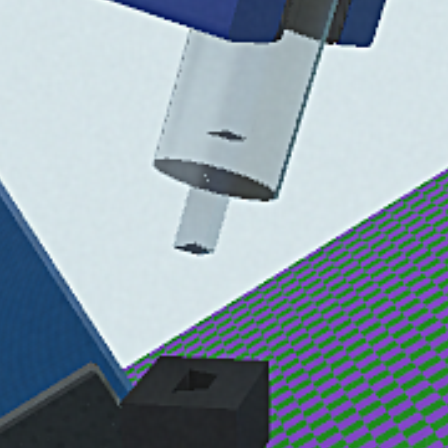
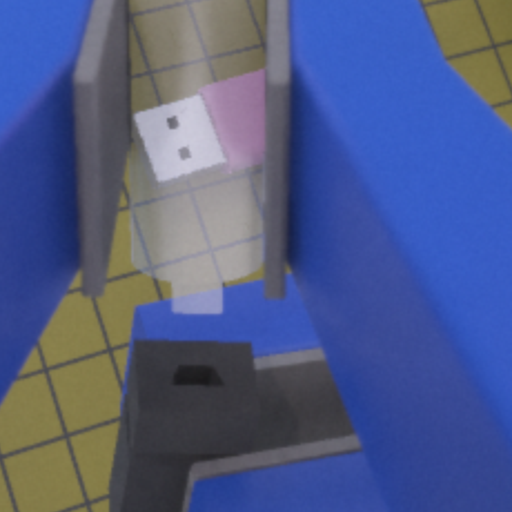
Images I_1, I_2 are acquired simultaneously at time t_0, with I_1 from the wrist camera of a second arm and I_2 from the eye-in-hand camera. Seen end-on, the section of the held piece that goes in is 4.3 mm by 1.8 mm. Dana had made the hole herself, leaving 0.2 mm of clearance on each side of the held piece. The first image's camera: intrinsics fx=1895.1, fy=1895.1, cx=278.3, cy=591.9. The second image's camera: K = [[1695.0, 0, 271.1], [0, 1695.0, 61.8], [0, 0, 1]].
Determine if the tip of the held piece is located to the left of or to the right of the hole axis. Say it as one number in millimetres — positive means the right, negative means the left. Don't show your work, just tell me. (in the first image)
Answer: 0.2

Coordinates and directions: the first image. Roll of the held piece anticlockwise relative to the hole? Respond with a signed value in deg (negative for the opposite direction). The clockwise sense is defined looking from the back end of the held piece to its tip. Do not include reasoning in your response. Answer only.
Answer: -8

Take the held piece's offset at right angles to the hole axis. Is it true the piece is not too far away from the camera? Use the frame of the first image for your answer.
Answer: No

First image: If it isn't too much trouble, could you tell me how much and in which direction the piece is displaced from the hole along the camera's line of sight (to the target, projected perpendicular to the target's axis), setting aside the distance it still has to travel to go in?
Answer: 1.1 mm away from the camera
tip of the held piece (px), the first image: (195, 249)
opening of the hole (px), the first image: (196, 381)
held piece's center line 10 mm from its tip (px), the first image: (237, 105)
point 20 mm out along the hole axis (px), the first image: (187, 87)
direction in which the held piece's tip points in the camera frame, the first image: [-0.29, 0.89, 0.35]
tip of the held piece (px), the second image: (197, 308)
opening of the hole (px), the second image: (196, 375)
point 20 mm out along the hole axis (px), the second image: (230, 217)
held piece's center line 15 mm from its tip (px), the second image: (197, 151)
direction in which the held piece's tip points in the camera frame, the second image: [-0.01, 0.92, 0.40]
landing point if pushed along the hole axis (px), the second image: (183, 375)
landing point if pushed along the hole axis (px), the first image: (199, 376)
